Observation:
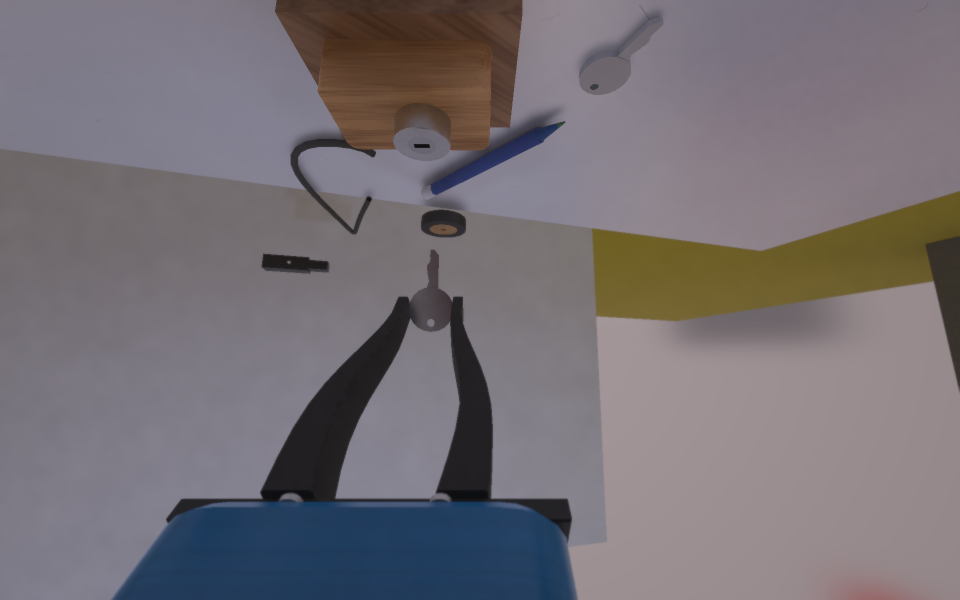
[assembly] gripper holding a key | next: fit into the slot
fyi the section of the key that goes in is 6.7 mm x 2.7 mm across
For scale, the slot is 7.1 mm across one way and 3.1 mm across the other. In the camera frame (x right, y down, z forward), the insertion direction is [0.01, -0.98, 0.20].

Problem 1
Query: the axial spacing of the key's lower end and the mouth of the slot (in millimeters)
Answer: 37.3
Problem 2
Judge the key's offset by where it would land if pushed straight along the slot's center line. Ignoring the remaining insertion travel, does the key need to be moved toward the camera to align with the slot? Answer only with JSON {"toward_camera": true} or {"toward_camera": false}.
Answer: {"toward_camera": true}
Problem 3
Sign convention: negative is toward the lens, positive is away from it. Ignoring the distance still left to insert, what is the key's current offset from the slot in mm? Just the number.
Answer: 33.5
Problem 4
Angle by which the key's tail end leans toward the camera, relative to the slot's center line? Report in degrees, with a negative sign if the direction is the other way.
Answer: -13
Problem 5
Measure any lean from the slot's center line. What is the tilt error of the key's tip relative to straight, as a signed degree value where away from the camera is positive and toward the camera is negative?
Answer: -13°
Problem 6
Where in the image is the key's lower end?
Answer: (433, 249)
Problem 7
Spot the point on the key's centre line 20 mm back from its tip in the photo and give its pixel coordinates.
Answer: (432, 288)
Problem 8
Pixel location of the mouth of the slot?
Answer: (422, 145)
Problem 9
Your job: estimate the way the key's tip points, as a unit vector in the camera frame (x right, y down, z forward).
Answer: [0.03, -1.00, -0.04]
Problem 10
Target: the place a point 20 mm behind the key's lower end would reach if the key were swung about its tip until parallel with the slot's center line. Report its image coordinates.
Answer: (431, 287)
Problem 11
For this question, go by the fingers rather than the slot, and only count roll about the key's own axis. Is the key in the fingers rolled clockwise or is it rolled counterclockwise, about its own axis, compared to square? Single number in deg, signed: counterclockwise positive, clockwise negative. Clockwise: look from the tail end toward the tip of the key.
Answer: 0
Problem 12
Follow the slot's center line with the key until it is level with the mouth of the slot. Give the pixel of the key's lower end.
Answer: (435, 183)
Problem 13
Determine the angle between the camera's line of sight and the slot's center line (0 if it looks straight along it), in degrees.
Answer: 57
